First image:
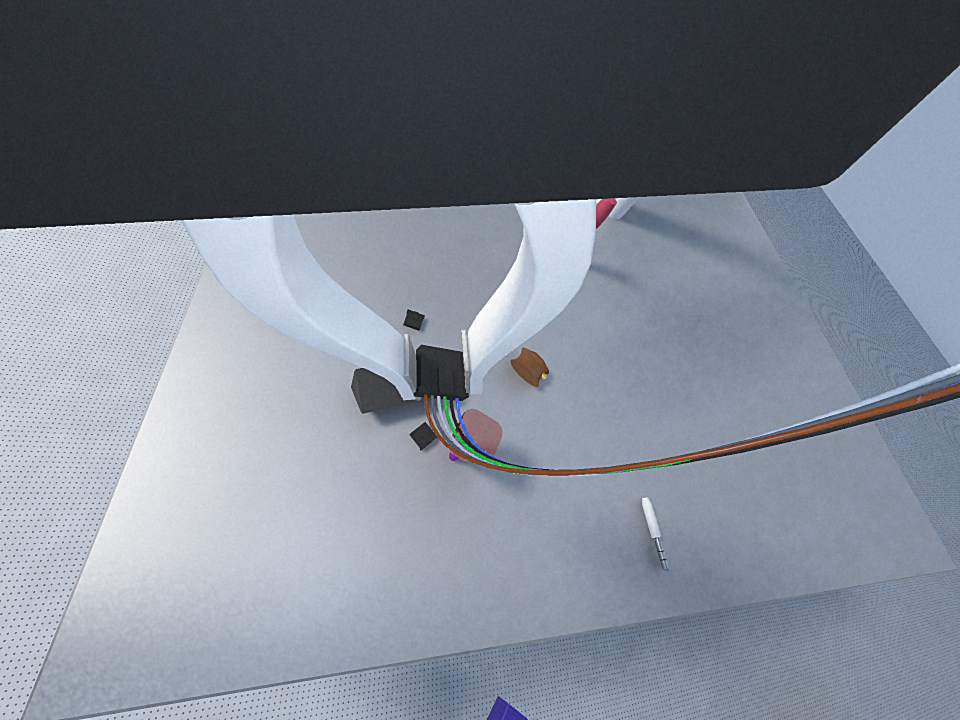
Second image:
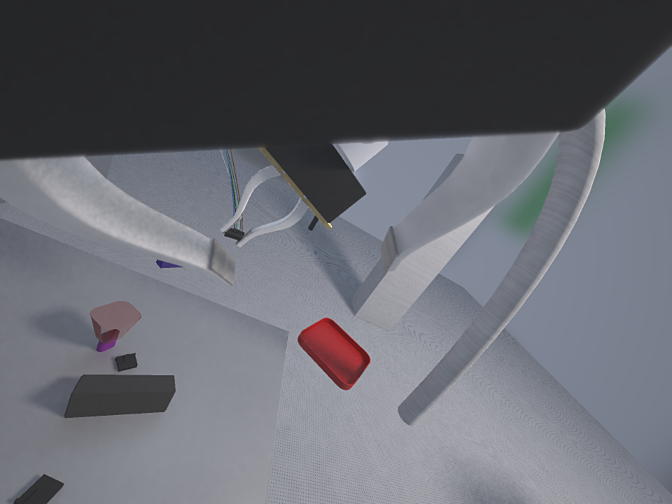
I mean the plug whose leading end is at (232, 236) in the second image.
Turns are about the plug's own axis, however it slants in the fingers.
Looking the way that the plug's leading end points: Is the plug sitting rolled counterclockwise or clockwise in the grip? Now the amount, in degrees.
29.2 degrees clockwise
